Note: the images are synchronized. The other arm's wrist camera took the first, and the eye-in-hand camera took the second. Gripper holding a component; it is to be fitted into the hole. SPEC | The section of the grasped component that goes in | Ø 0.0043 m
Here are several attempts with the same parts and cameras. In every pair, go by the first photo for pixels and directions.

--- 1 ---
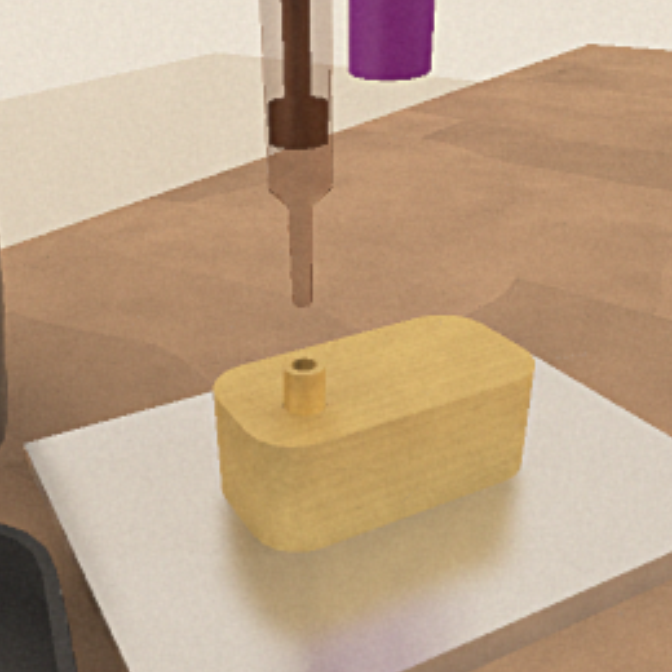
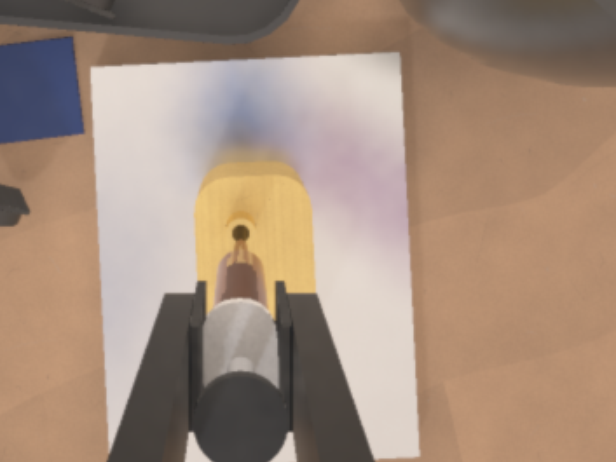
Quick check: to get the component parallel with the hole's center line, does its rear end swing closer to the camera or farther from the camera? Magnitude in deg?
0 degrees

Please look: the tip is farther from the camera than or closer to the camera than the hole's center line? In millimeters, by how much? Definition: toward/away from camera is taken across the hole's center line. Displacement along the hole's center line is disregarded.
0.0 mm

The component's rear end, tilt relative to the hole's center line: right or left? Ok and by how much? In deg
0 degrees

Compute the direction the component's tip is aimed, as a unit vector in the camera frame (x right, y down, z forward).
[0.04, 0.85, 0.53]

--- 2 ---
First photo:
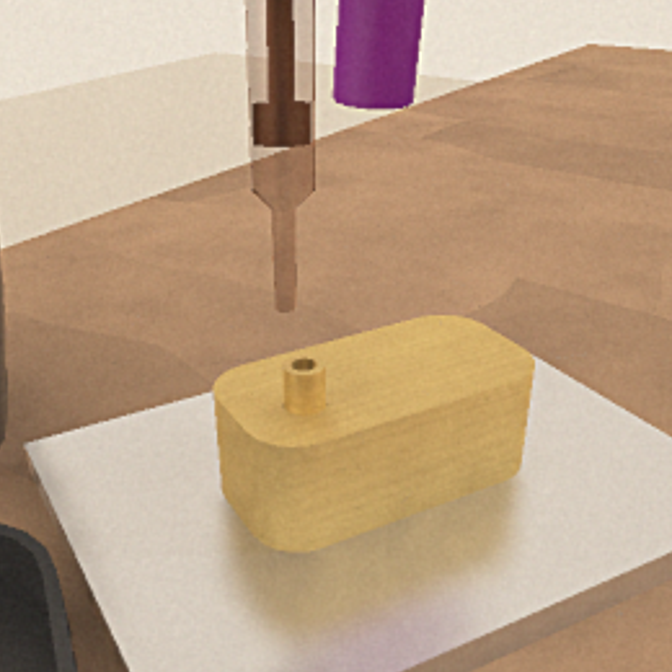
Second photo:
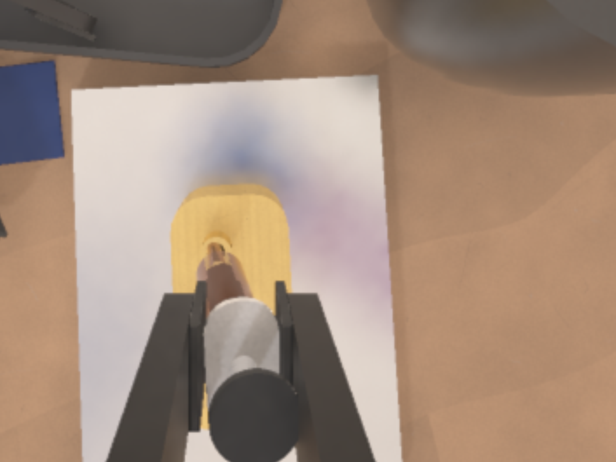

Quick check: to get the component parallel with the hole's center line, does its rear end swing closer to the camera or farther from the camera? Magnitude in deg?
7 degrees closer

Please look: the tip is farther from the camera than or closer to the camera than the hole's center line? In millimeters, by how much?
1.6 mm closer

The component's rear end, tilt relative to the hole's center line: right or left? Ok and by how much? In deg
1 degree right

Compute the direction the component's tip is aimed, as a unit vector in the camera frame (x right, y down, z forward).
[0.02, 0.91, 0.42]

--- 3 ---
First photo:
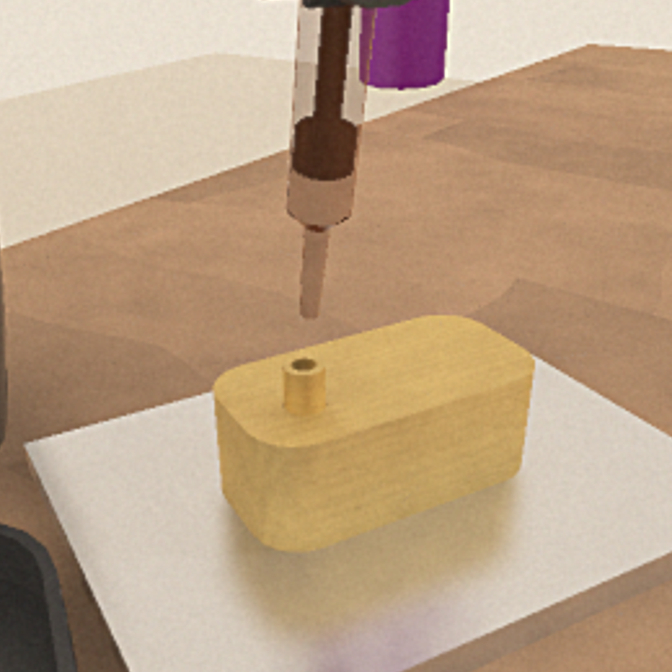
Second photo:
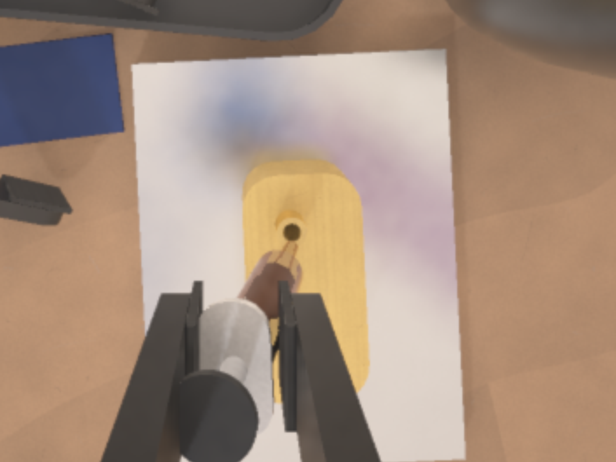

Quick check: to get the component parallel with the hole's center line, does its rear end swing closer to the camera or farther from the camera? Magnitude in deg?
11 degrees farther

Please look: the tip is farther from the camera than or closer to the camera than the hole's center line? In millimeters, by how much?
0.5 mm closer

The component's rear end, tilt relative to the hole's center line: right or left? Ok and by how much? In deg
5 degrees right

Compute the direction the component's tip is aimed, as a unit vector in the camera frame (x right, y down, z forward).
[-0.05, 0.74, 0.67]

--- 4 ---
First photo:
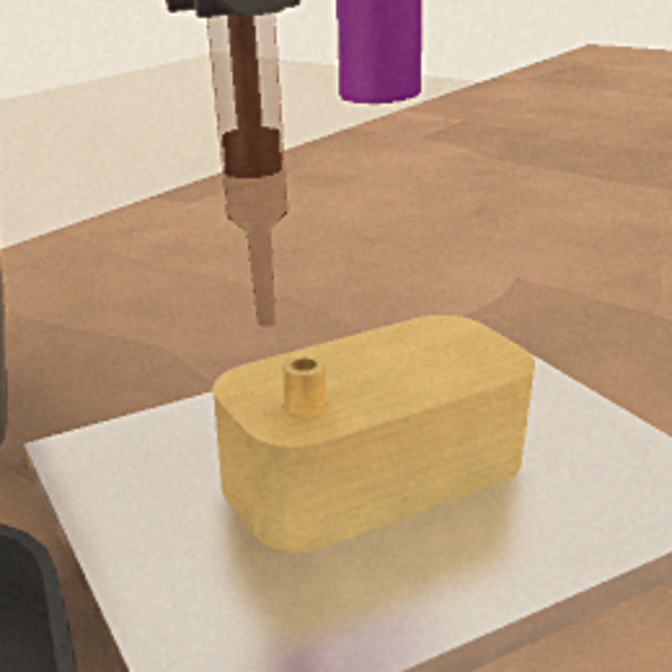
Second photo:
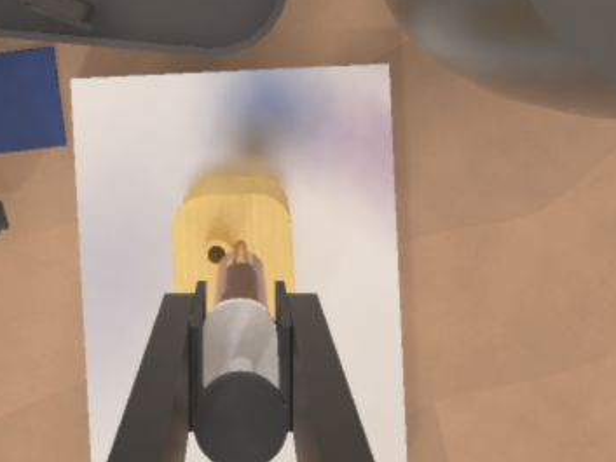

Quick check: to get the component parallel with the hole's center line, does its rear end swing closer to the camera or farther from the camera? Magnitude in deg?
1 degree closer

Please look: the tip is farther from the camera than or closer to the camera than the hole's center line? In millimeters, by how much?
4.3 mm farther

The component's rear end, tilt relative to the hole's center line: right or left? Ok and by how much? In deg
2 degrees left

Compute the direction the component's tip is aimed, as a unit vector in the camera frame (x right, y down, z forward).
[0.07, 0.86, 0.50]

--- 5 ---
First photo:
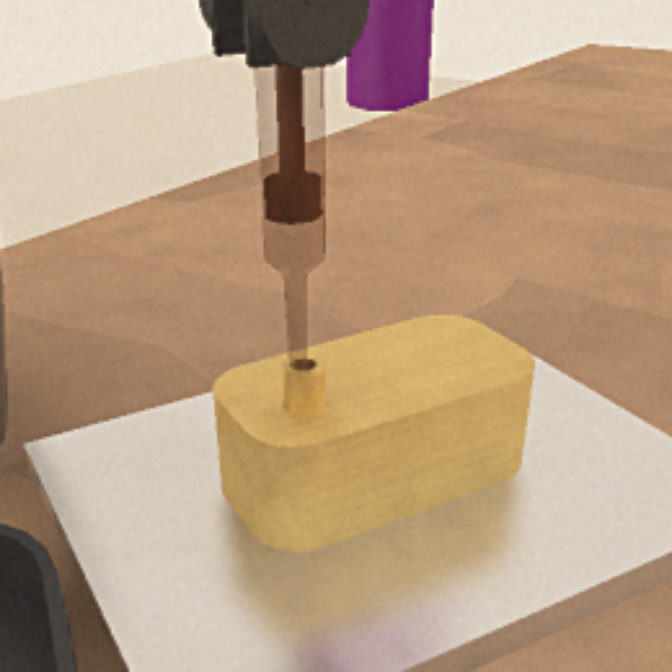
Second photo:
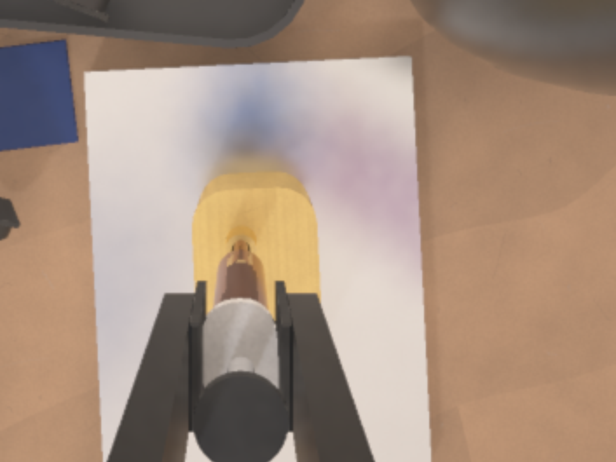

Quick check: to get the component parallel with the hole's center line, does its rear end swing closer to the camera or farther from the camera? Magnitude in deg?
1 degree closer

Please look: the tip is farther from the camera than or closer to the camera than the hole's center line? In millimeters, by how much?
0.5 mm closer

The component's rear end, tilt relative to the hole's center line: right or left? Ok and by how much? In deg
0 degrees

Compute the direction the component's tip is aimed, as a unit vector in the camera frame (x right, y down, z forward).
[0.04, 0.86, 0.51]

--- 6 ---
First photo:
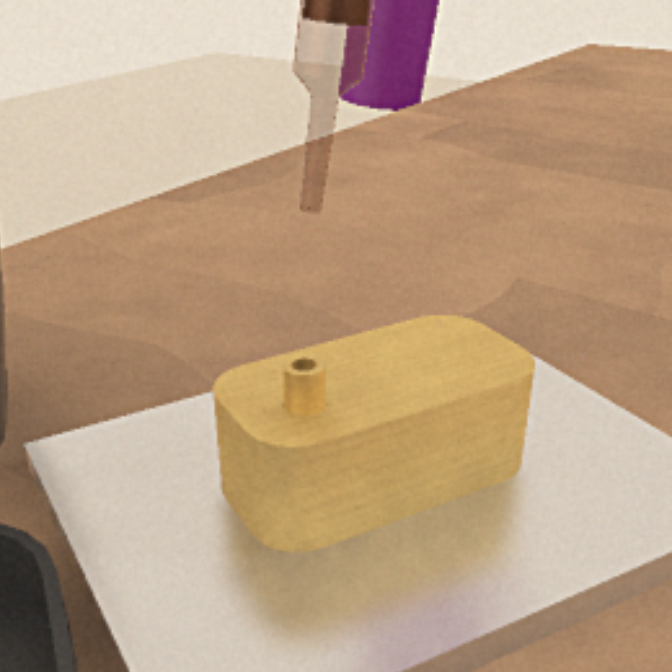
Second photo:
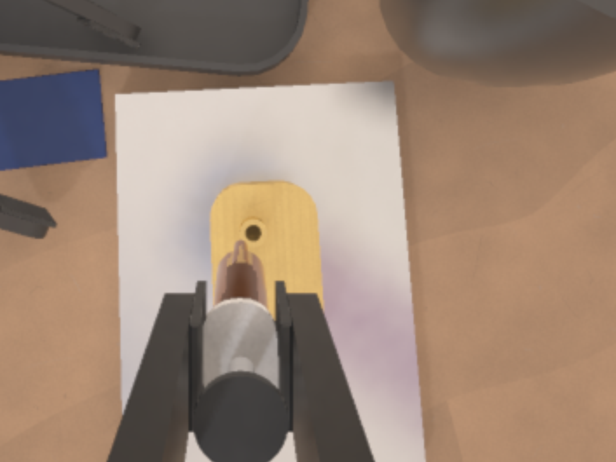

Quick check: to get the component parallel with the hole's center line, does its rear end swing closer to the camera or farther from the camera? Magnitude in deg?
4 degrees closer

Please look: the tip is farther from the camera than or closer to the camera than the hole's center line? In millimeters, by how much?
3.4 mm closer

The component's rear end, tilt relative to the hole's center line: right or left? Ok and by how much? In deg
8 degrees right

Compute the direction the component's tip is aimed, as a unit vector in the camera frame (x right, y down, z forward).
[-0.10, 0.87, 0.47]
